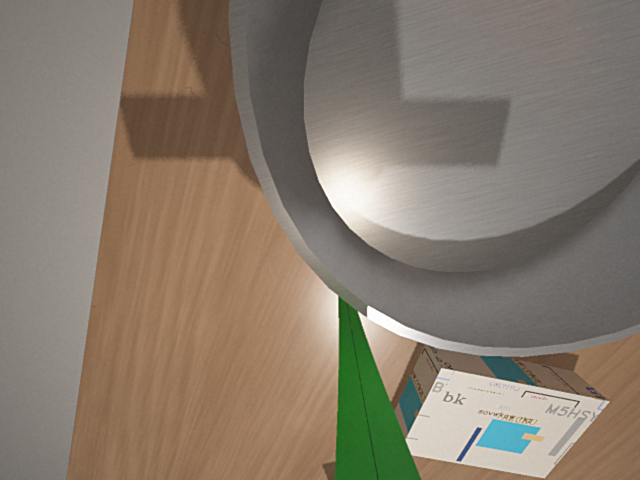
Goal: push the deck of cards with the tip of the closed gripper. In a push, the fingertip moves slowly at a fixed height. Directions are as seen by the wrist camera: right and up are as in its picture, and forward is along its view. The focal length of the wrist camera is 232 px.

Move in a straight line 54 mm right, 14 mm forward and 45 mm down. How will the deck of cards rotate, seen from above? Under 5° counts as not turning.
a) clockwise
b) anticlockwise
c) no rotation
c
